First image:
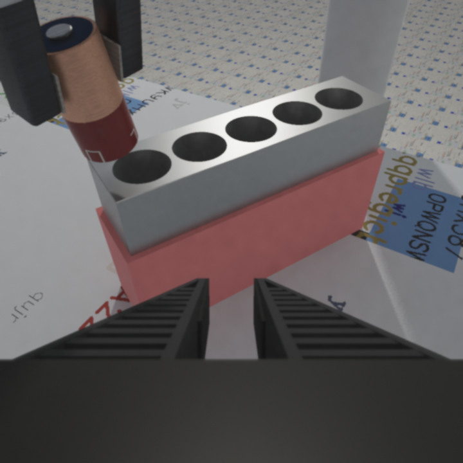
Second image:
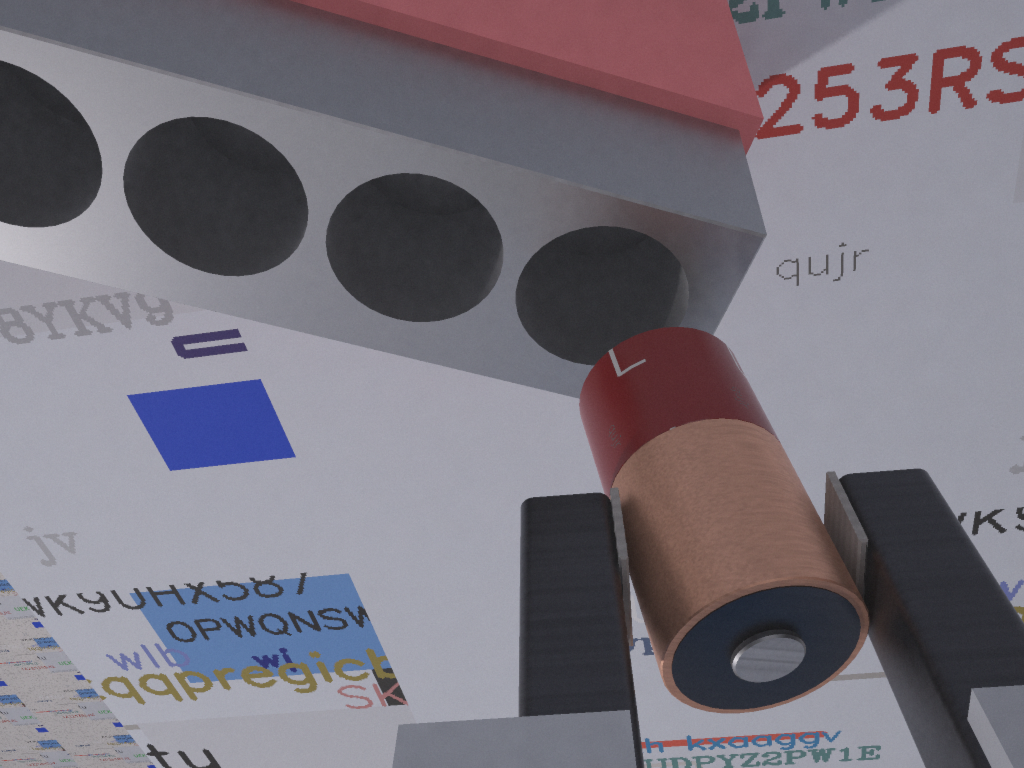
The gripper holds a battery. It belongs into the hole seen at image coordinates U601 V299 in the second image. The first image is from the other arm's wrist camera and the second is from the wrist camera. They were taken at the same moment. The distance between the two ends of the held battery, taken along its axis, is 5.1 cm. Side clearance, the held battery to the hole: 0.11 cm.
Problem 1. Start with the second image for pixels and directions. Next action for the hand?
Swing the battery's rear end 11 degrees left, pivoting on its tip. Move the battery 8.0 mm left and 8.7 mm to the near side. Then slide it straight in.
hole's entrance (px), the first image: (142, 165)
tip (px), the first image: (110, 142)
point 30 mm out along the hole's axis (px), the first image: (130, 107)
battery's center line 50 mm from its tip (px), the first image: (60, 33)
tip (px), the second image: (659, 392)
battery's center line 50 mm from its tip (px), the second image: (766, 651)
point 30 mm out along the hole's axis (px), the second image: (607, 426)
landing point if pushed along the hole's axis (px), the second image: (653, 337)
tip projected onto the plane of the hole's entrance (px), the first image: (116, 168)
